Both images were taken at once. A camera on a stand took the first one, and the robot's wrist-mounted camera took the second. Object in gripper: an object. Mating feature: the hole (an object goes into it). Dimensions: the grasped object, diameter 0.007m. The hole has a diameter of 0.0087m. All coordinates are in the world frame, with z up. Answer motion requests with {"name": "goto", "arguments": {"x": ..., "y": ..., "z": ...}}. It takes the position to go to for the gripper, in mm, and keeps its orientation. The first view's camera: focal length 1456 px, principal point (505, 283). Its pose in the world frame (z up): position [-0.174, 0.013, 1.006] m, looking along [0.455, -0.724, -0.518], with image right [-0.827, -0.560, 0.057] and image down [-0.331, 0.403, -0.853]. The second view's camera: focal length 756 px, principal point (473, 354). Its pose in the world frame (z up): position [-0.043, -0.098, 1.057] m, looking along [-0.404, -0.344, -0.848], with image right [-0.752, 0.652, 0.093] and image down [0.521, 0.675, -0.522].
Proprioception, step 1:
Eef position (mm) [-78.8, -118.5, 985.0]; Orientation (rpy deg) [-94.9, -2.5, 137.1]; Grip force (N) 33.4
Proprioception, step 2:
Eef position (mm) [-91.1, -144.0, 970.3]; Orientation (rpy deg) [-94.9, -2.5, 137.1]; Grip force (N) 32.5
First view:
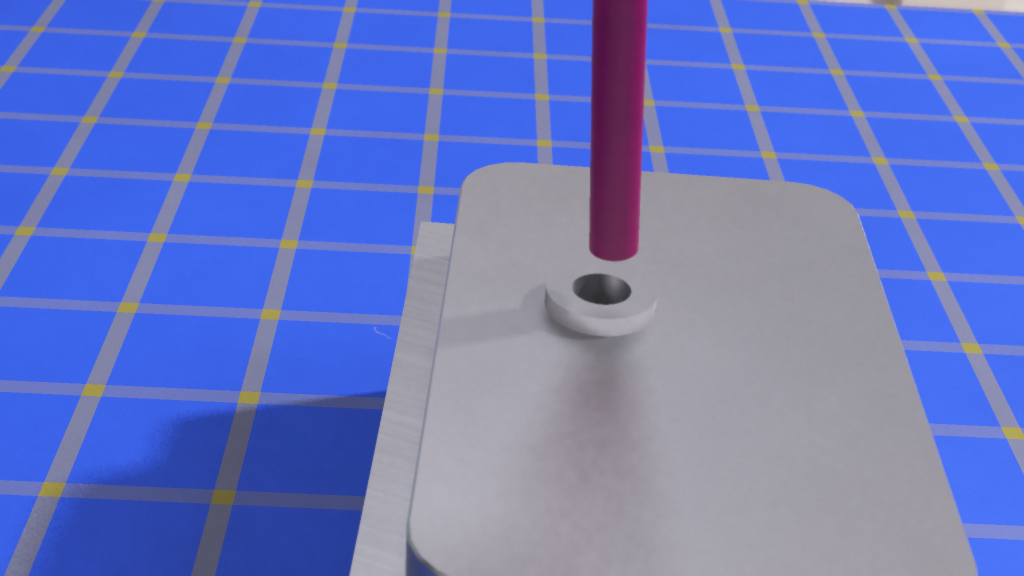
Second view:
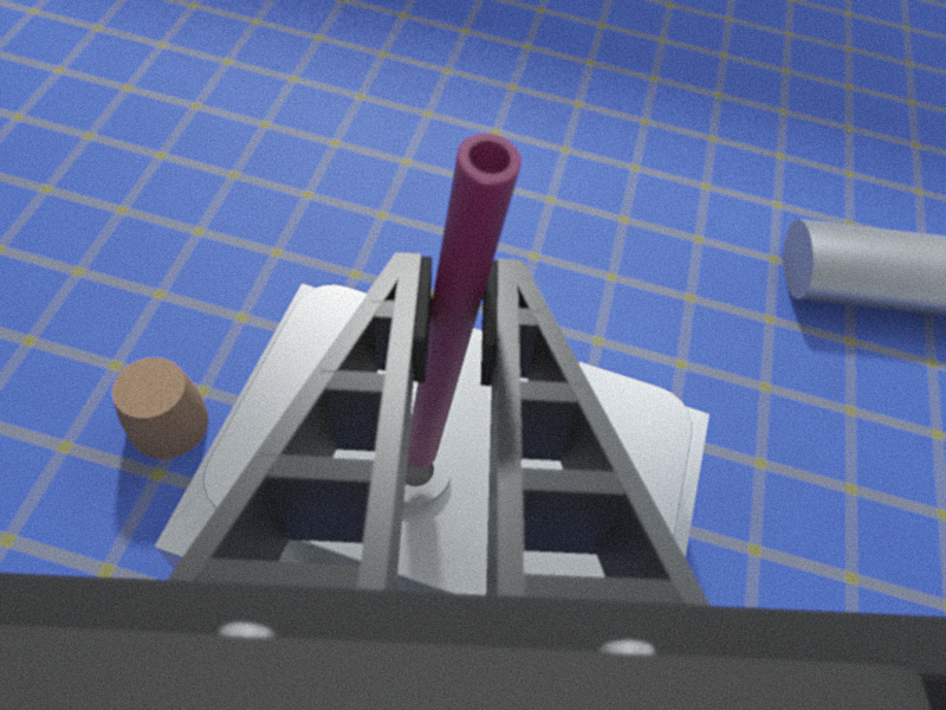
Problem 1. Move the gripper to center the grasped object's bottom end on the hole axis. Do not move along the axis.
{"name": "goto", "arguments": {"x": -89.8, "y": -144.1, "z": 970.3}}
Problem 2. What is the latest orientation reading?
[-94.9, -2.5, 137.1]
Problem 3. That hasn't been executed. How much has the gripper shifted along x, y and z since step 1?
[-12.3, -25.5, -14.7]
